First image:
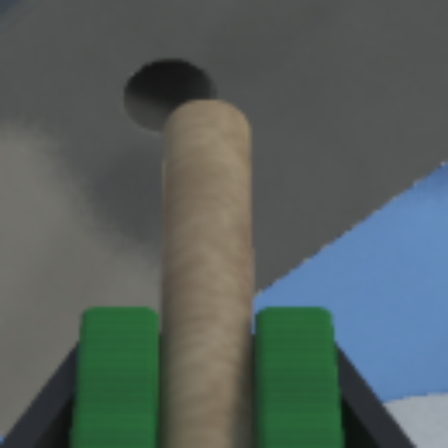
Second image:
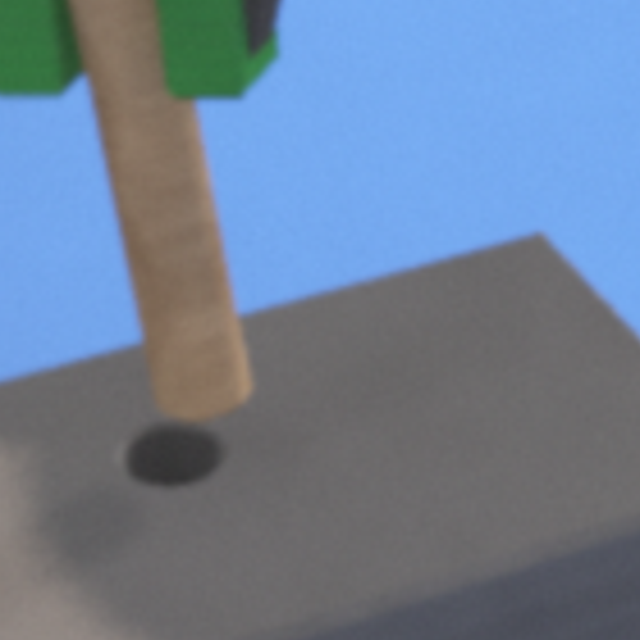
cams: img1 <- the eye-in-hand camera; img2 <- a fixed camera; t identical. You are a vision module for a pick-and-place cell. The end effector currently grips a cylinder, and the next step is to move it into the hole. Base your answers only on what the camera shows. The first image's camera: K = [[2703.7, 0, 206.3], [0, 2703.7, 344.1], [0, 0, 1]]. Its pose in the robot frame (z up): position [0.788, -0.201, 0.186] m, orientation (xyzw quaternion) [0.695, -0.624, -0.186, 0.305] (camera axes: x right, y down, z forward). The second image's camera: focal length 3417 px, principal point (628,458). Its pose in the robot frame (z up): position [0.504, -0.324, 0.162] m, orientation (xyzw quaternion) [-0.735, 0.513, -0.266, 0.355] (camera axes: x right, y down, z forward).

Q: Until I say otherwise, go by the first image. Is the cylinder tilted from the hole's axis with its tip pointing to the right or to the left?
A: Right
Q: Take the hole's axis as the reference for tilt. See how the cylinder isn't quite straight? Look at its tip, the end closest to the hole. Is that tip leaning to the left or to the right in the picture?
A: Right
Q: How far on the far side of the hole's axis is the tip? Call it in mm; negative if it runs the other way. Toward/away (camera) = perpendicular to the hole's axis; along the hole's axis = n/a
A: 0
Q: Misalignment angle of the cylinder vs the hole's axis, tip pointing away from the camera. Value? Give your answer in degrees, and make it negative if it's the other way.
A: 1
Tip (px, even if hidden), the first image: (206,129)
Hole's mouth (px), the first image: (167,98)
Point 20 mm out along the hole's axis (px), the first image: (199,264)
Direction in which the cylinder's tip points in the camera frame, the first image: [0.00, -0.66, 0.75]
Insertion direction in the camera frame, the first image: [-0.12, -0.66, 0.74]
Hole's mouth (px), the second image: (172,453)
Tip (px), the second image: (204,399)
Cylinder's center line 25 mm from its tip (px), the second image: (138,77)
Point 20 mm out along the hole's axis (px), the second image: (155,209)
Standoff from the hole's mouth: 5 mm
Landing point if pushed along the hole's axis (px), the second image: (207,454)
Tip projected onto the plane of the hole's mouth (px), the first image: (199,92)
